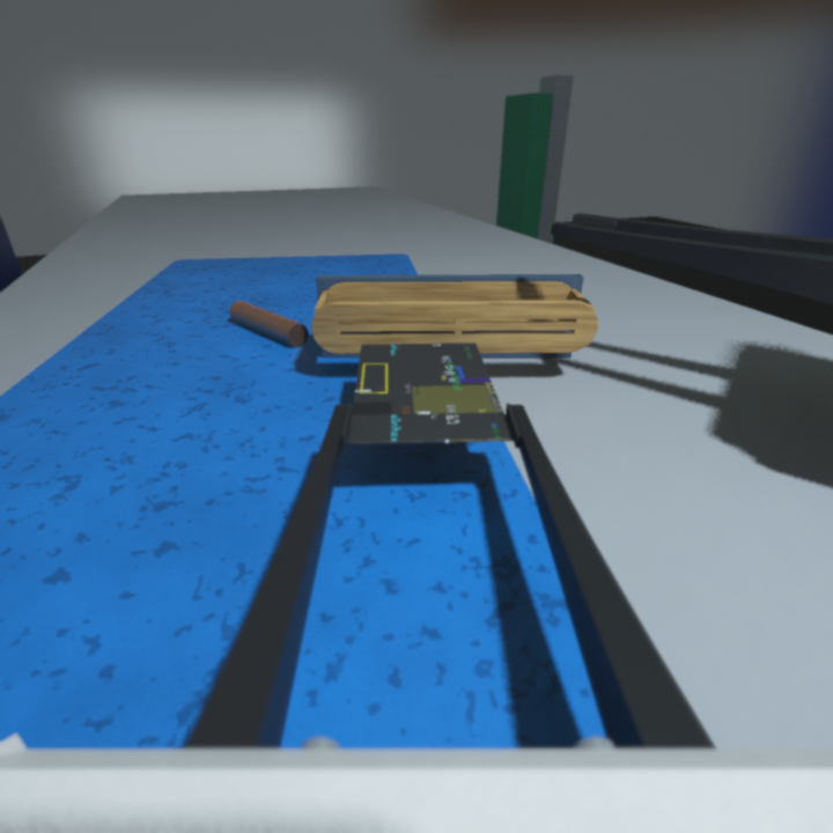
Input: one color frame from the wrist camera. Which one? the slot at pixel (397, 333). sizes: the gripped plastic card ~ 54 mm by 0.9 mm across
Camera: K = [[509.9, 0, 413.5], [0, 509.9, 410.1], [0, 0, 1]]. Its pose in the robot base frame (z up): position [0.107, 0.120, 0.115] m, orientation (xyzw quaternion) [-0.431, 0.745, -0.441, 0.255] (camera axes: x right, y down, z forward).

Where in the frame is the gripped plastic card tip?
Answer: (418, 344)

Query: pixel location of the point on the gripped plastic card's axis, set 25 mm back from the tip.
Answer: (421, 365)

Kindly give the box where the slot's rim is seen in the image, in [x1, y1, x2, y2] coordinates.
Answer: [340, 330, 454, 335]

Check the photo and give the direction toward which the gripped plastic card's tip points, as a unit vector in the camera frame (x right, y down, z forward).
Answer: [-0.04, -0.48, 0.88]

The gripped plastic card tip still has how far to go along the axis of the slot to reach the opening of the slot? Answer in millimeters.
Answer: 10 mm

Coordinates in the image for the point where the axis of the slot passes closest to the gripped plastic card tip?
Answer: (397, 340)

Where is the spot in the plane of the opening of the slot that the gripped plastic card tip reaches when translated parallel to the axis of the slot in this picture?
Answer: (418, 337)

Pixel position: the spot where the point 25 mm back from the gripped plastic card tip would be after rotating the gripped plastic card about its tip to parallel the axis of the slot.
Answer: (420, 365)

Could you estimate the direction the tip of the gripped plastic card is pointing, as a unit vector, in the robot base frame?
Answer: [0.89, -0.46, 0.00]

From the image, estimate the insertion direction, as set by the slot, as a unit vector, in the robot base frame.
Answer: [0.88, -0.48, 0.00]

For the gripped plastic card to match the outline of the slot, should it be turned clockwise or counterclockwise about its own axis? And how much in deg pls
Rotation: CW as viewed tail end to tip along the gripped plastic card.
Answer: 0 deg

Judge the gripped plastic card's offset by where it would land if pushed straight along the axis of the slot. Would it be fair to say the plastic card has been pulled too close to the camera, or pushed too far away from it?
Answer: pushed

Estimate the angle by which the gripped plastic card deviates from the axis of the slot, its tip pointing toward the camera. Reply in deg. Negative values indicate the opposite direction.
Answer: 0

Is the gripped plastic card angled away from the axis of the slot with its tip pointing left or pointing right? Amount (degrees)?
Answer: 1 deg left

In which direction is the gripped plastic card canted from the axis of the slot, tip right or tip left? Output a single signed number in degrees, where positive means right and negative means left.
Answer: -1

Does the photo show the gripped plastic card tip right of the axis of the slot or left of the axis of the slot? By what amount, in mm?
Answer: 10 mm right

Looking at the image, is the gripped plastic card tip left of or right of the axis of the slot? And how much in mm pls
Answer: 10 mm right

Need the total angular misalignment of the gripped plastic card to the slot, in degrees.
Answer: 1
